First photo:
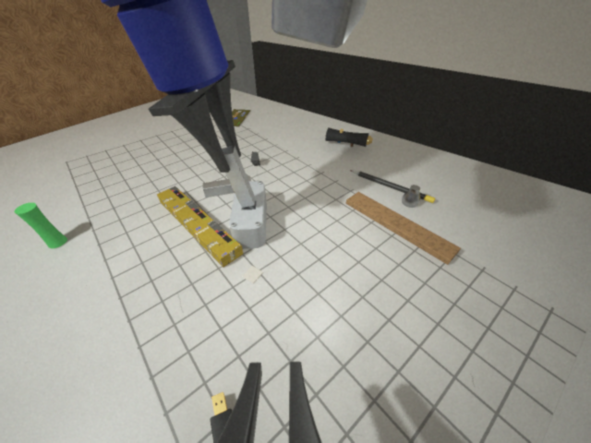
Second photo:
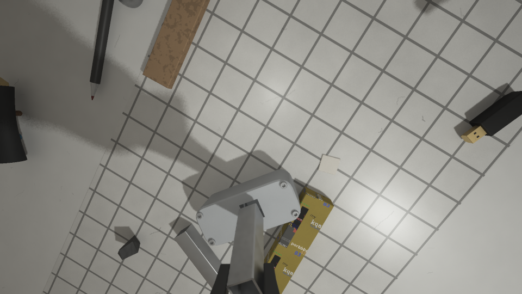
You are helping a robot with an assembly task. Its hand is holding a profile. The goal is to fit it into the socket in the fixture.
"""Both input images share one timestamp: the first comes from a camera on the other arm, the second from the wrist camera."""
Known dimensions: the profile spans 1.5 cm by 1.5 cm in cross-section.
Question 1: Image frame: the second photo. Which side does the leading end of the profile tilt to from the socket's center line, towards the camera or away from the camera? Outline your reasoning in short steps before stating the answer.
Leading end at [251, 213]
50 mm back along its center line: [247, 267]
If it were straight, that would be at [237, 254]
The difference has a component of 10.4 px away from the camera
At about 1.59 px/mm, that's 10.4 / 1.59 = 6.5 mm
Its rear end leans asin(6.5 / 50) = 7° that way, so its leading end points towards the camera
=> towards

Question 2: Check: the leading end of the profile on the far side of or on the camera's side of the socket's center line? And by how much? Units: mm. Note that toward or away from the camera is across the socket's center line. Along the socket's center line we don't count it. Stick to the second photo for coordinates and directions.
0.0 mm

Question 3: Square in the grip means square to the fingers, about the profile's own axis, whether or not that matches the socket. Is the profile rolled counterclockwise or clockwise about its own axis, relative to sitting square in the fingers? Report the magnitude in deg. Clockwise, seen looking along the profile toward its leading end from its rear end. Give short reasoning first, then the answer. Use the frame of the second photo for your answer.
Across its leading end, its midline runs from [242, 217] to [259, 210]
Square in the fingers, that would run from [241, 214] to [260, 213]
So it's rolled about 22° counterclockwise
=> 22 degrees counterclockwise

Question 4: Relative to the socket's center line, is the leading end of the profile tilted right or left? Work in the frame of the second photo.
left

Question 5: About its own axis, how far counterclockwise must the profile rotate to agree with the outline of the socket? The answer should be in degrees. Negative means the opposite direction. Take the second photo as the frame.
0
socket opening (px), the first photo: [248, 205]
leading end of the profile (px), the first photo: [248, 201]
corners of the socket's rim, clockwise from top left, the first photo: [242, 201], [256, 200], [255, 209], [241, 210]
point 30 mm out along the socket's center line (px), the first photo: [245, 183]
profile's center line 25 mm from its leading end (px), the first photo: [240, 184]
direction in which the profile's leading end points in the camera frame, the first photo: [0.20, 0.68, 0.71]
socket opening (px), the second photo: [251, 211]
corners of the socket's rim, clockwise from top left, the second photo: [239, 205], [257, 198], [265, 216], [246, 223]
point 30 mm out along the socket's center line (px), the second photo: [245, 231]
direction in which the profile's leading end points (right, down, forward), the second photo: [0.00, -0.32, 0.95]
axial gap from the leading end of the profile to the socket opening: 4.7 mm
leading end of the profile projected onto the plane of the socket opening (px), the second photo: [251, 211]
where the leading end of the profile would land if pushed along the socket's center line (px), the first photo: [248, 205]
